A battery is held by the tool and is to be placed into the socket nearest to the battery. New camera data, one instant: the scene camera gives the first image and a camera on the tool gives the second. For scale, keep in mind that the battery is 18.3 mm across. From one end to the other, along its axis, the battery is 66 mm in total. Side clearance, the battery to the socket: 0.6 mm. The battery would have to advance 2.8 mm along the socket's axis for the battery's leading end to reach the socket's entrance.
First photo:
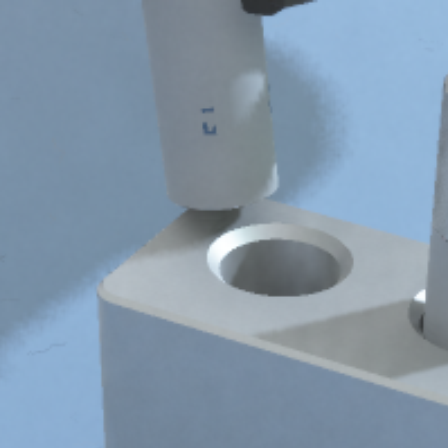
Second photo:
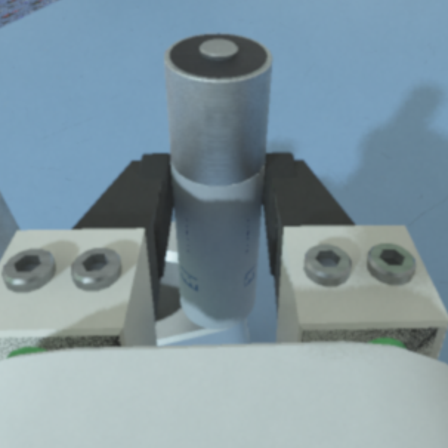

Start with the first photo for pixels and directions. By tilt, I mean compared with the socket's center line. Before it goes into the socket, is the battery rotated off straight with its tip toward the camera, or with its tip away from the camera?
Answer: It's rotated with its tip toward the camera.
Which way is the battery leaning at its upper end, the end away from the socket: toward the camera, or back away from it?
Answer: Back away from it
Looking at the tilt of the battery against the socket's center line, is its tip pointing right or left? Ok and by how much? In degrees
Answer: Right, 6.5°
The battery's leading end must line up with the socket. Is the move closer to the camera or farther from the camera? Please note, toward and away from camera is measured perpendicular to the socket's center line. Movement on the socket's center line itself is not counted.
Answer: Closer
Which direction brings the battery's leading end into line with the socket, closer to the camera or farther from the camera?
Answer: Closer
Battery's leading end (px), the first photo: [223, 190]
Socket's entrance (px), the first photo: [280, 258]
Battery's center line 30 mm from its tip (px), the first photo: [201, 6]
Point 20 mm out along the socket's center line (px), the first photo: [283, 141]
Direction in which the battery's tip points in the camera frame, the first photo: [0.06, 0.84, 0.53]
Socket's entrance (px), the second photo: [155, 284]
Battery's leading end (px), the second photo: [218, 296]
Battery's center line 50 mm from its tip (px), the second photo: [218, 127]
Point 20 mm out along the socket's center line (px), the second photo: [135, 230]
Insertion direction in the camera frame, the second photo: [0.12, 0.83, 0.55]
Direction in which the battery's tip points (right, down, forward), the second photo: [-0.04, 0.82, 0.57]
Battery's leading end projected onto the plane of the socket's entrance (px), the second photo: [220, 303]
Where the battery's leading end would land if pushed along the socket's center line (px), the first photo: [223, 206]
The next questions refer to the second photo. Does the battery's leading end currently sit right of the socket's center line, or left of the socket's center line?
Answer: Right
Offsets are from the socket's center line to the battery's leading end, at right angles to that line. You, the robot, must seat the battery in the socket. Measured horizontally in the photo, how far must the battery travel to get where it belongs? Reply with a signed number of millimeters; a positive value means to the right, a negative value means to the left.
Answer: -14.1 mm
